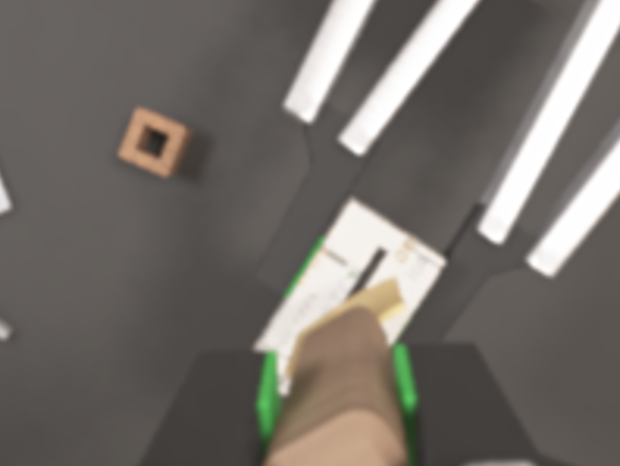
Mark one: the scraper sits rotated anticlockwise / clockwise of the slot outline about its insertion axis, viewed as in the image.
clockwise
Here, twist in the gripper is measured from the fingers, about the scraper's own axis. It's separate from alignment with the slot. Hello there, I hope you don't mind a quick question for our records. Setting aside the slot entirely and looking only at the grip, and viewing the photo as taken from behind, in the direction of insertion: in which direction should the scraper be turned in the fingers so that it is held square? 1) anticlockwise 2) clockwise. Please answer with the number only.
2
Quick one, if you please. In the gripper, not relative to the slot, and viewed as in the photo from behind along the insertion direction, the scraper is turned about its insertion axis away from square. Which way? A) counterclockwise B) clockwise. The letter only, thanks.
A
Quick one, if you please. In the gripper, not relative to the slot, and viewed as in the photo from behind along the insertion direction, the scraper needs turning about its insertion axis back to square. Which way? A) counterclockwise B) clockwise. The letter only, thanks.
B
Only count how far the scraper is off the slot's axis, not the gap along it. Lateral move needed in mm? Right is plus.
1.8 mm
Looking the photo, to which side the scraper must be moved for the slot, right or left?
Right
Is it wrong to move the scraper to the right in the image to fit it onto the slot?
No
